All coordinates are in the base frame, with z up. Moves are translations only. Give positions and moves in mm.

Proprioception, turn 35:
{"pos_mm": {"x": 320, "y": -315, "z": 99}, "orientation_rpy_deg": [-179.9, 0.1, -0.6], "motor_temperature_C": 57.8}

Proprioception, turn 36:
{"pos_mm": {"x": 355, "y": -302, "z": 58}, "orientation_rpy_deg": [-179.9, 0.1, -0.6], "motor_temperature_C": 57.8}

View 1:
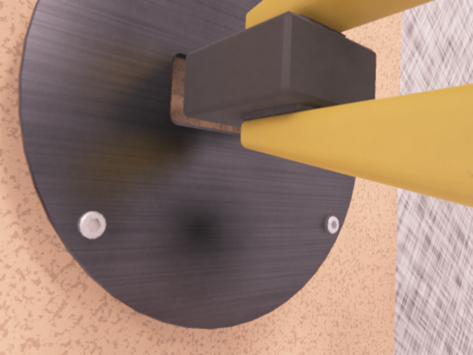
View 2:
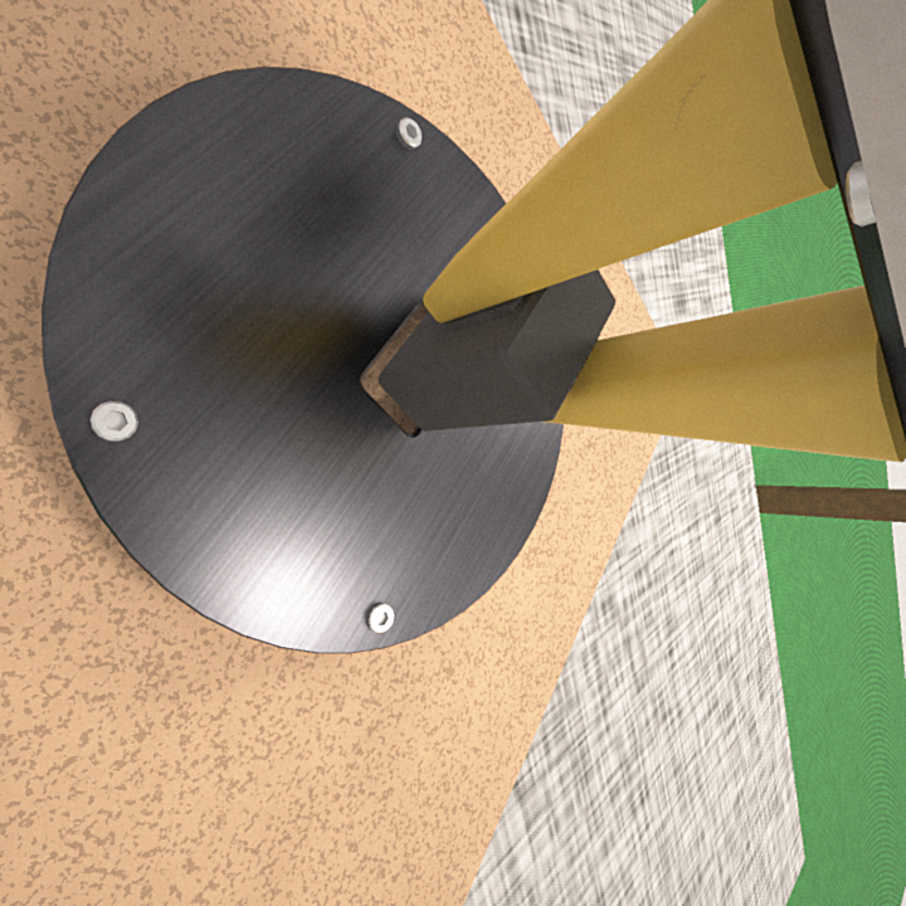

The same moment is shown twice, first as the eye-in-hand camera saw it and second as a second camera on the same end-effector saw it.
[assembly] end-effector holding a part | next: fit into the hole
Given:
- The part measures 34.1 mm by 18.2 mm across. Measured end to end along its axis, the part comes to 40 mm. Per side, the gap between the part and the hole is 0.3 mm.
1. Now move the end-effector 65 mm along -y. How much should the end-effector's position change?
{"x": 0, "y": -65, "z": 0}
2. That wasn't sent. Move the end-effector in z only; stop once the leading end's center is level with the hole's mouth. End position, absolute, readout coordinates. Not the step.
{"x": 355, "y": -302, "z": 54}
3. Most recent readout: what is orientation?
[-179.9, 0.1, -0.6]
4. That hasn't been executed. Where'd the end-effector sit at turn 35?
{"x": 320, "y": -315, "z": 99}
